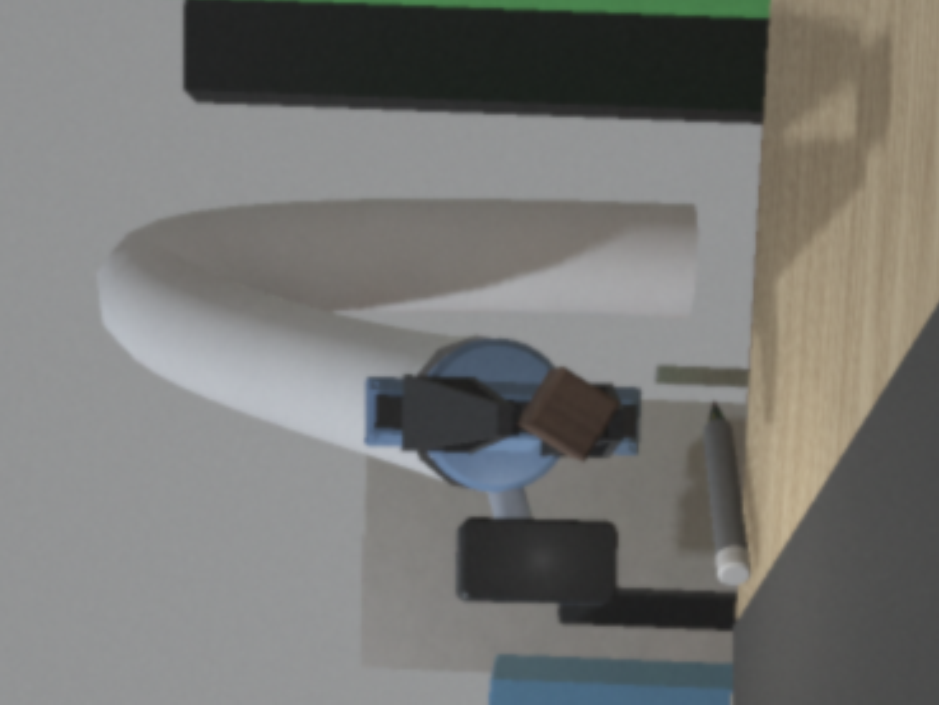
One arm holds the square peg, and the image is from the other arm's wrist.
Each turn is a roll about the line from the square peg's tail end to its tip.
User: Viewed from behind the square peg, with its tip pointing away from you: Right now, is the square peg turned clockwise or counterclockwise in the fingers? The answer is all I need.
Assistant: Counterclockwise
